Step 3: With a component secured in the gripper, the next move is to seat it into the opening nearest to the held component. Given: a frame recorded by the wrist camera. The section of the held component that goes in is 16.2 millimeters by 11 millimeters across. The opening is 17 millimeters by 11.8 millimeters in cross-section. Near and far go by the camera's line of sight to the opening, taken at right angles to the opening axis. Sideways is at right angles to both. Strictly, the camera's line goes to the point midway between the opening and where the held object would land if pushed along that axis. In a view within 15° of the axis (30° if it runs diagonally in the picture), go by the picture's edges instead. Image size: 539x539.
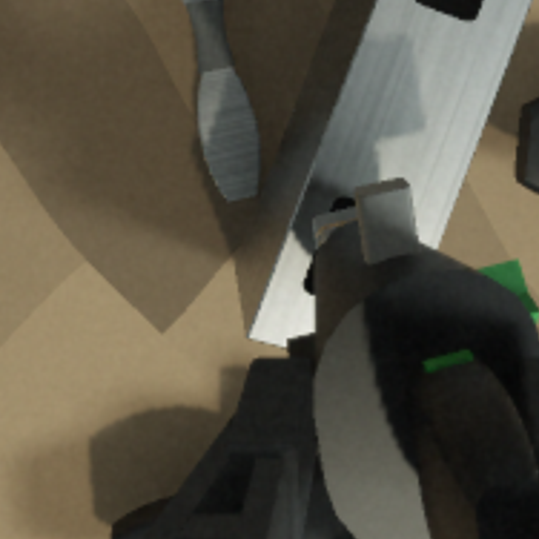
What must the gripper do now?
Roll the component 30 degrees clockwise, as seen from its tail end. Then guide it straight in.
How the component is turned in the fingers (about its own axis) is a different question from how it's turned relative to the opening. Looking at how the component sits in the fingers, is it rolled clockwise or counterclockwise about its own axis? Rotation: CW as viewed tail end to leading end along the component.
counterclockwise
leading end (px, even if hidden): (351, 255)
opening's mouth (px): (351, 252)
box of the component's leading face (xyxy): [312, 203, 388, 307]
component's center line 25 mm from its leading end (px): (383, 315)
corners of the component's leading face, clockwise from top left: (312, 217), (375, 203), (388, 292), (326, 307)
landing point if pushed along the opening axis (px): (350, 254)
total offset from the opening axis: 0.4 mm
